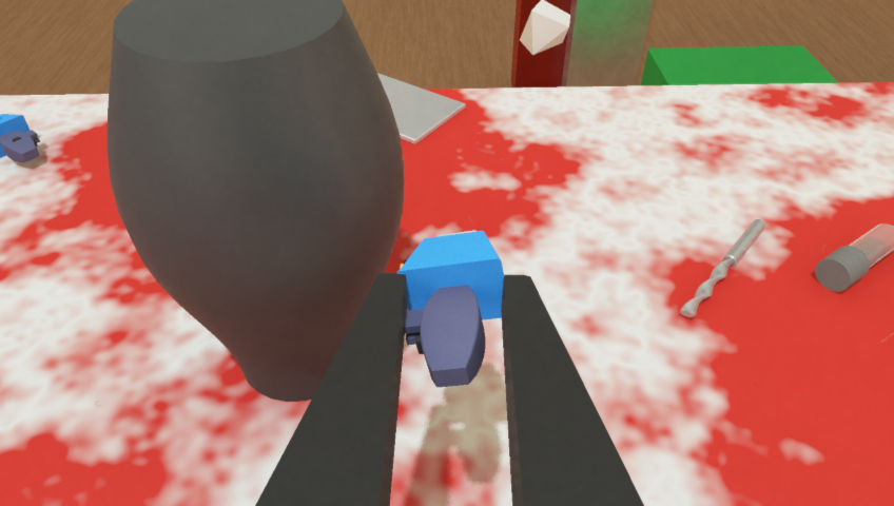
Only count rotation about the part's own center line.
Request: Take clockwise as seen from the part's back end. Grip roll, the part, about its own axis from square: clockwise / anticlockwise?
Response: anticlockwise
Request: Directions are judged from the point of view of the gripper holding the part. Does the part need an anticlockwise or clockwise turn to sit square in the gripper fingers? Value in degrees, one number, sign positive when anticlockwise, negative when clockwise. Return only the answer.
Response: -11
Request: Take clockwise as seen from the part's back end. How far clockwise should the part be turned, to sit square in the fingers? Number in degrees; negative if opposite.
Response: 11
